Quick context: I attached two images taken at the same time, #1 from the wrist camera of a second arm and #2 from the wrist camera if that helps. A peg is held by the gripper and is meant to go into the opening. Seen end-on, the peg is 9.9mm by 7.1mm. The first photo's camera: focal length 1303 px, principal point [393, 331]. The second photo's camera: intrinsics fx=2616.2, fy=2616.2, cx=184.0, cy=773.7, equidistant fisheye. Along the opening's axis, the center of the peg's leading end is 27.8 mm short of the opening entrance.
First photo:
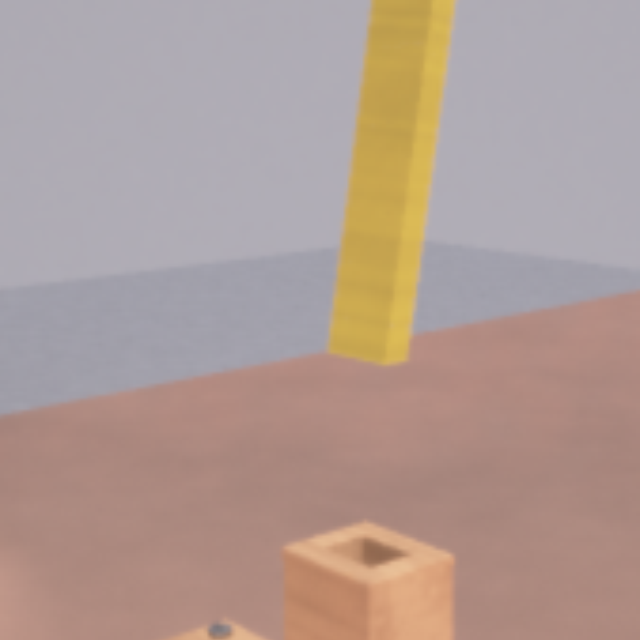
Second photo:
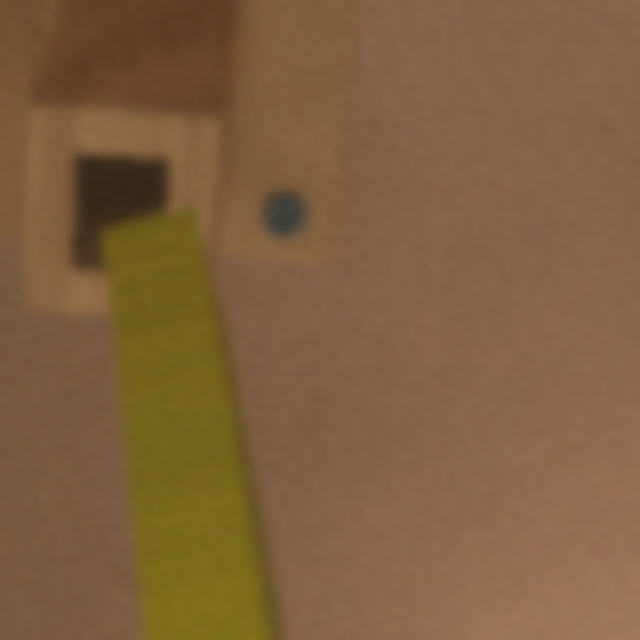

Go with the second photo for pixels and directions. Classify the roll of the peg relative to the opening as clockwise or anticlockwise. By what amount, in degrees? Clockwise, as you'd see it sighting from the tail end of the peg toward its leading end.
19 degrees anticlockwise
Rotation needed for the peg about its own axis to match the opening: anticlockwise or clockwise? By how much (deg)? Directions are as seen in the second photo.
19 degrees clockwise
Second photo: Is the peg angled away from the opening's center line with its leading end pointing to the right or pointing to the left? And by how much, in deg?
8 degrees left
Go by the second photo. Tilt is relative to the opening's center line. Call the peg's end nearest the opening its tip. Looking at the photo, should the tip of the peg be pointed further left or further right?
It should be pointed further right.
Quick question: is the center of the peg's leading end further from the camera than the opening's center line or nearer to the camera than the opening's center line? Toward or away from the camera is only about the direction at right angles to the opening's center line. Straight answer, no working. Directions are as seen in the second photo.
nearer
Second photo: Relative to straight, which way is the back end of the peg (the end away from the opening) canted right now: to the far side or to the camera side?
Far side
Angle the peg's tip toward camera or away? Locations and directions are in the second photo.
away
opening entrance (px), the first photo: [367, 549]
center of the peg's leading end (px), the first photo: [367, 356]
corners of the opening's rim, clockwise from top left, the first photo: [322, 546], [363, 533], [413, 553], [371, 567]
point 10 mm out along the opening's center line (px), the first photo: [367, 486]
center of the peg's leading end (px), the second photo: [164, 274]
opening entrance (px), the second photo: [119, 214]
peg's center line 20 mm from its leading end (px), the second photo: [182, 397]
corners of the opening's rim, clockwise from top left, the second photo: [75, 152], [170, 159], [163, 276], [70, 269]
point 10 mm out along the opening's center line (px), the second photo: [109, 257]
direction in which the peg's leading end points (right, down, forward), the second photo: [-0.07, -0.59, 0.80]
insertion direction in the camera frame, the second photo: [0.06, -0.55, 0.83]
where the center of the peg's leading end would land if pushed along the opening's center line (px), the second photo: [186, 152]
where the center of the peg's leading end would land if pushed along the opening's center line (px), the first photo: [367, 530]
